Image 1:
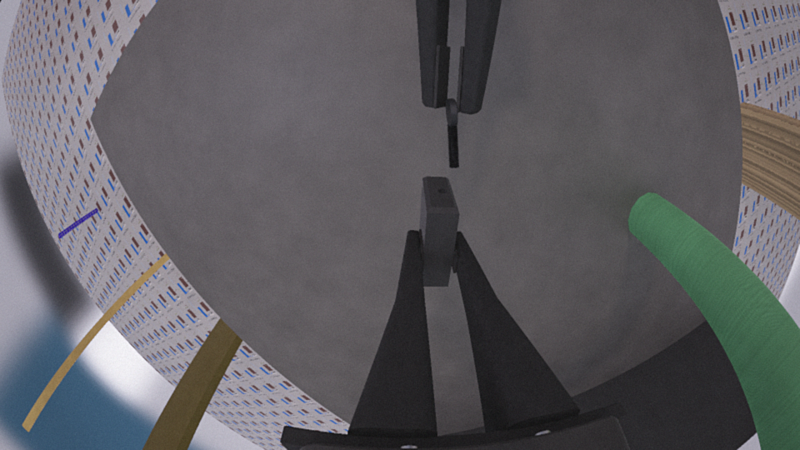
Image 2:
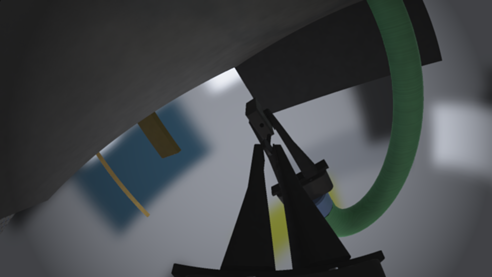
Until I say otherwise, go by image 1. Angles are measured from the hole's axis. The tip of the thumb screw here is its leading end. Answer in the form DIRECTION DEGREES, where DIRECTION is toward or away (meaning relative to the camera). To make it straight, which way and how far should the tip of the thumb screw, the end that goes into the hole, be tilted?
away 4
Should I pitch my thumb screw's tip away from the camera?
Yes.
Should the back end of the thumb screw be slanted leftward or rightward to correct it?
It should be slanted rightward.
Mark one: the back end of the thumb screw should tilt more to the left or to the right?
right
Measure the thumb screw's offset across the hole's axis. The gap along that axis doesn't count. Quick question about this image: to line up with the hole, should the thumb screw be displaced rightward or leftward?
It should be displaced leftward.
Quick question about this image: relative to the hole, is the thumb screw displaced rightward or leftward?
It's displaced rightward.
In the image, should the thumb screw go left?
Yes
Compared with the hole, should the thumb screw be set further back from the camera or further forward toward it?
Further back
